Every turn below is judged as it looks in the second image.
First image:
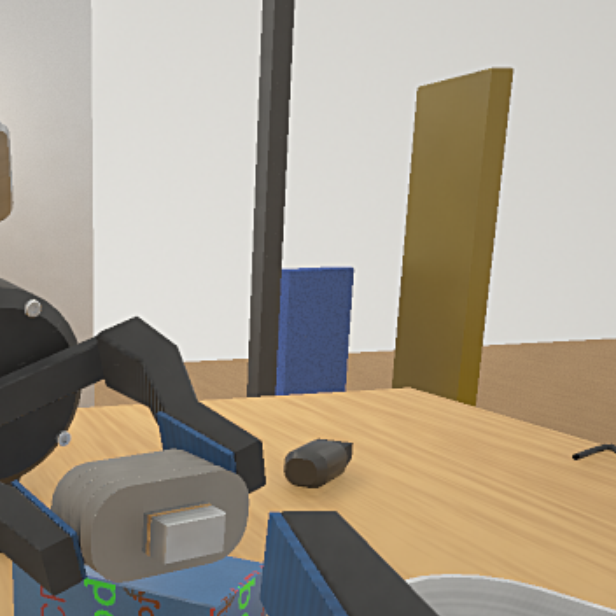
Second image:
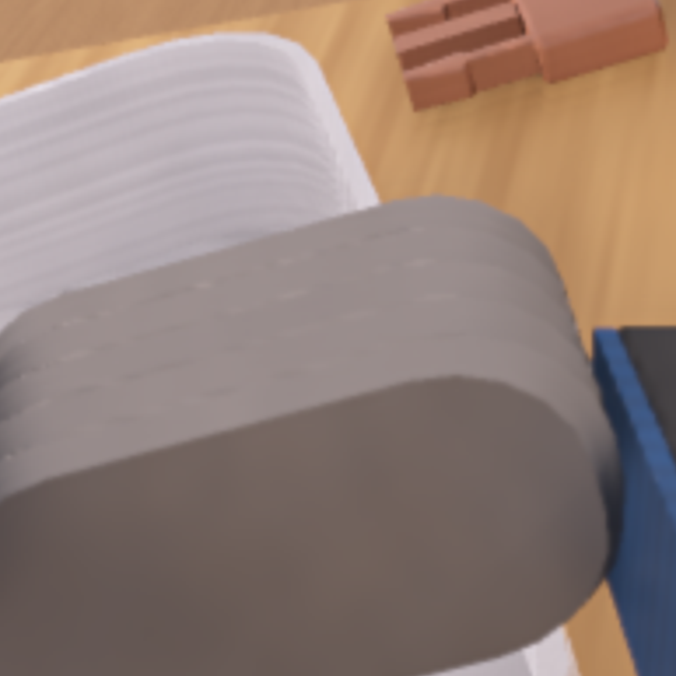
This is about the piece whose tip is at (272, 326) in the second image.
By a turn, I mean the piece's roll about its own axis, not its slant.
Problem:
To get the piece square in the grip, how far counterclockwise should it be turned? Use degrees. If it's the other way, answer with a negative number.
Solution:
-17
